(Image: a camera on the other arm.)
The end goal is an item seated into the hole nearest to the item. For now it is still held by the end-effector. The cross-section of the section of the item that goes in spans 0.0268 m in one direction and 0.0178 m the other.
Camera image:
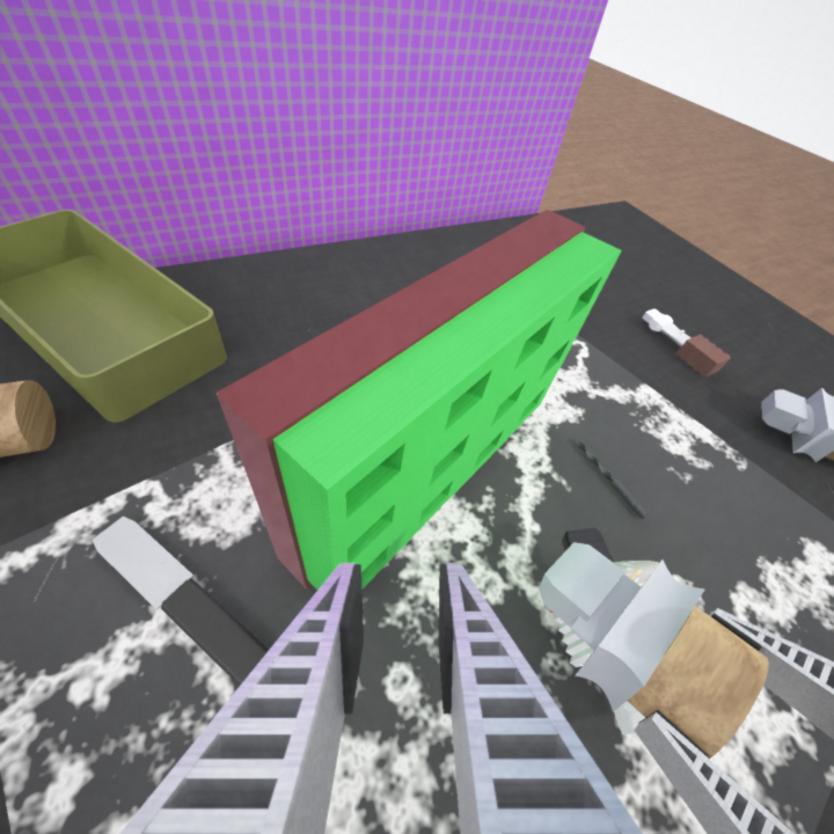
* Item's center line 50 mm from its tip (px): (669, 658)
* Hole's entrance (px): (449, 460)
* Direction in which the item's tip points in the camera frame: [-0.67, -0.50, 0.55]
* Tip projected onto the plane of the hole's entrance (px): (440, 473)
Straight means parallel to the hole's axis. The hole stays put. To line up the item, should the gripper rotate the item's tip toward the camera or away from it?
Rotate the tip 12.6° toward the camera.
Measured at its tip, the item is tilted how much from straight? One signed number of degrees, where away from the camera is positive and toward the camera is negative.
+12.6°
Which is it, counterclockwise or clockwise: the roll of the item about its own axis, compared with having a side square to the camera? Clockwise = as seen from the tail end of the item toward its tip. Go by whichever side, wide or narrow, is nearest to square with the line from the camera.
Clockwise
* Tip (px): (556, 565)
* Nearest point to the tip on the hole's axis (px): (566, 552)
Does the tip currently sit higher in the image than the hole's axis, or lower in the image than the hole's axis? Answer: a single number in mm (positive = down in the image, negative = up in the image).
7.6
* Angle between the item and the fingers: 0.0°
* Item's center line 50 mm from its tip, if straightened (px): (664, 652)
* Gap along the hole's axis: 66.5 mm
